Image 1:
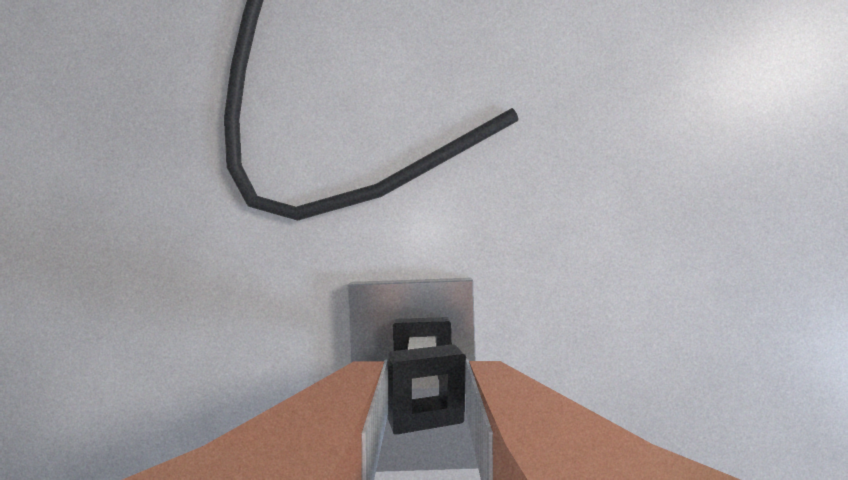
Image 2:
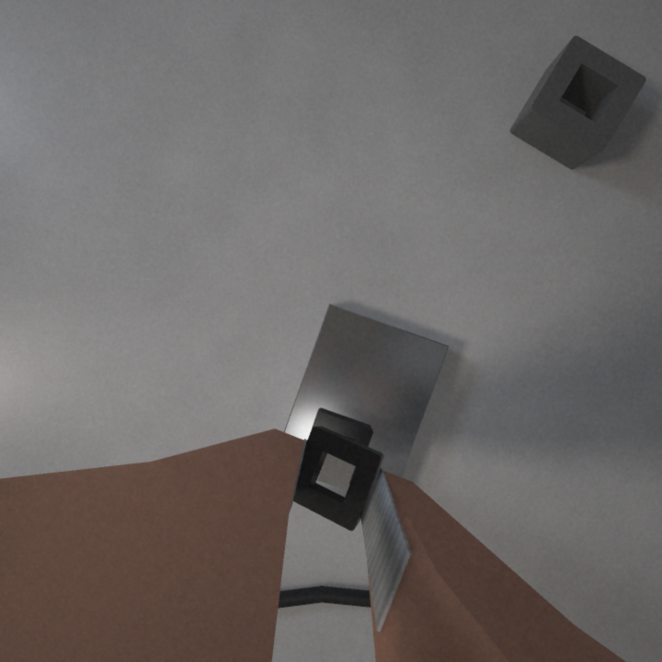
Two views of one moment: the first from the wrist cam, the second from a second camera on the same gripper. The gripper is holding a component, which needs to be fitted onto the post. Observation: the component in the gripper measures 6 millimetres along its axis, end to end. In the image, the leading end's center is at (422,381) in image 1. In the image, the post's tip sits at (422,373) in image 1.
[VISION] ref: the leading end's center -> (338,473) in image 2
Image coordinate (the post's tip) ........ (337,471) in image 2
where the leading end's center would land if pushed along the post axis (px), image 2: (338,468)
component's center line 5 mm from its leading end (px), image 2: (333,476)
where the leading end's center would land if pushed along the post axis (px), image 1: (422,376)
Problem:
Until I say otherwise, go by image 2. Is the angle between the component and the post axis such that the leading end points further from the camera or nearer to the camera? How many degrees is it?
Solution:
further, 13.6 degrees
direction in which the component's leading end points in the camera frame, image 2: [0.23, 0.21, 0.95]
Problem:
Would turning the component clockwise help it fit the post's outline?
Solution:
No.
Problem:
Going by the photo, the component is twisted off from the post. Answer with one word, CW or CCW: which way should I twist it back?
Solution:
CCW
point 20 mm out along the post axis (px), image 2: (338,504)
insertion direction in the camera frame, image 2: [0.00, -0.01, 1.00]
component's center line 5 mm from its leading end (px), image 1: (428,390)
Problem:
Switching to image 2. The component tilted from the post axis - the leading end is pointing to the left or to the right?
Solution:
right
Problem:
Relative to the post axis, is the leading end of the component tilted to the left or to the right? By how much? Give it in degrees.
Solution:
right, 12.7 degrees
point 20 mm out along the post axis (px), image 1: (421,405)
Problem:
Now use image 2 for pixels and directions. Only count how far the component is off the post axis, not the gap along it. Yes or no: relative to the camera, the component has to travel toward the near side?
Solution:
No
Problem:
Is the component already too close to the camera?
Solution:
Yes
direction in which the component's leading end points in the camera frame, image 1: [-0.29, -0.14, 0.95]
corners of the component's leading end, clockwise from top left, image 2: (319,424), (385,454), (358,525), (292,492)
